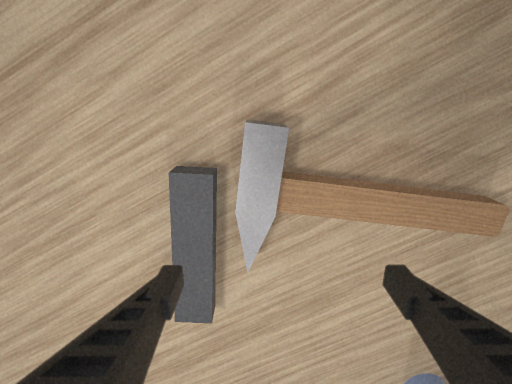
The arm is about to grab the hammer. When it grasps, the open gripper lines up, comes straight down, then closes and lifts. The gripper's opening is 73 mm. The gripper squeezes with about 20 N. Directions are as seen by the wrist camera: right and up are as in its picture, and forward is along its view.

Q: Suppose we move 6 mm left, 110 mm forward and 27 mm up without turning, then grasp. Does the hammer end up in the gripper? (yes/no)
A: no

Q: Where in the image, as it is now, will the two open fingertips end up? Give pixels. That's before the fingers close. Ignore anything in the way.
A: [212, 196] and [309, 196]
